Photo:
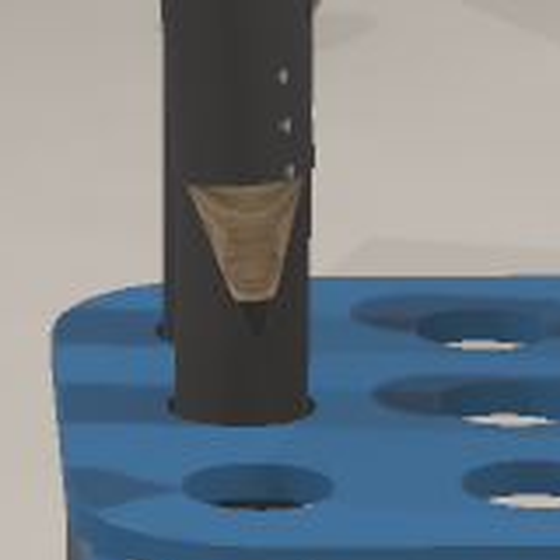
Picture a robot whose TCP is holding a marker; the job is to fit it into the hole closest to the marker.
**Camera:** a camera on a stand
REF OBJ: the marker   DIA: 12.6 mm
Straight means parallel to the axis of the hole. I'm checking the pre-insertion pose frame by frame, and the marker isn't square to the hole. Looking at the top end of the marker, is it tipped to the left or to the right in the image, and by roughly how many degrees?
To the left, about 5°
